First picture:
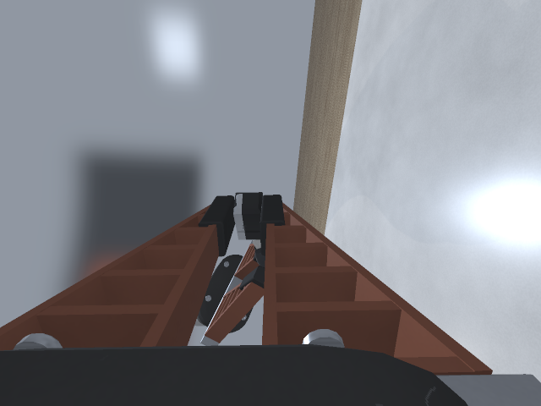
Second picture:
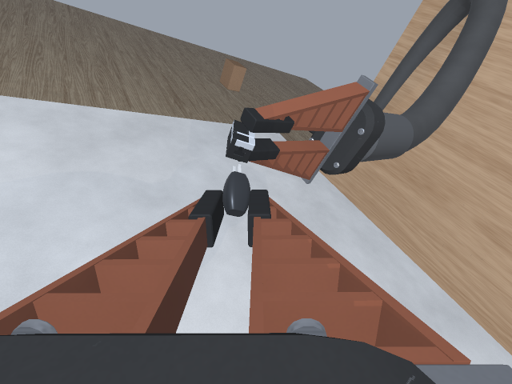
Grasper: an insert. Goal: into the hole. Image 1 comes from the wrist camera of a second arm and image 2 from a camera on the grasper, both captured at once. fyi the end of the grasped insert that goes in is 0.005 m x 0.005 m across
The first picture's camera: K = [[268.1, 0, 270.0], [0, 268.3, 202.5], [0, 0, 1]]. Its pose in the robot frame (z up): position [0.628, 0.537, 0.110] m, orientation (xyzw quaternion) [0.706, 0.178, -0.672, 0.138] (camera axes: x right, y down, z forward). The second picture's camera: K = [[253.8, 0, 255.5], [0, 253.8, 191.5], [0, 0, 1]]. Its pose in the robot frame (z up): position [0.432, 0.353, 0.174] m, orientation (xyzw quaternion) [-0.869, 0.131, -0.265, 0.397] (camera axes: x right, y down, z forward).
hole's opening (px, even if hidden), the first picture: [251, 229]
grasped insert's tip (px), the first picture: [256, 240]
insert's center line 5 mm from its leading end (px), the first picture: [259, 245]
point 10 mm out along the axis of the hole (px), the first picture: [253, 239]
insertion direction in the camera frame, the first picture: [-0.02, -0.64, -0.77]
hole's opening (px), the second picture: [240, 151]
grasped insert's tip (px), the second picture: [237, 166]
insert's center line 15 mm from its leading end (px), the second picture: [236, 190]
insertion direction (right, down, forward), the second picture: [-0.03, -0.67, 0.74]
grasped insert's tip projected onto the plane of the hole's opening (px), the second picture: [238, 153]
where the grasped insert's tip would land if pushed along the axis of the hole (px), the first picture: [255, 228]

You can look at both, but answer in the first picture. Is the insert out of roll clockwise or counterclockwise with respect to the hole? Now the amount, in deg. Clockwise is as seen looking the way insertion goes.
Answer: 6.5° clockwise

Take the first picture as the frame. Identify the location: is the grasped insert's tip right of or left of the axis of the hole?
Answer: right

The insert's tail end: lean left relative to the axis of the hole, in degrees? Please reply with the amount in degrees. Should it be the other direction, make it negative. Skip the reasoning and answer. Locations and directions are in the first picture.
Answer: -17.4

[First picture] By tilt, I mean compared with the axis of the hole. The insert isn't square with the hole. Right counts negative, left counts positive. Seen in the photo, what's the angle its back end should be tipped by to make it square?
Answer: 17.4°

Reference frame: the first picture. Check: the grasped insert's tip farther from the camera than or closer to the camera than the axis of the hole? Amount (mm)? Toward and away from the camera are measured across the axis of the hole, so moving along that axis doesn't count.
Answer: 0.2 mm farther

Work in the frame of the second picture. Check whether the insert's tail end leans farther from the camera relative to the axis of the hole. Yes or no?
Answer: yes

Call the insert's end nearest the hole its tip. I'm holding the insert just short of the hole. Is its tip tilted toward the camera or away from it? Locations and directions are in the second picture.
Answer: Toward the camera.
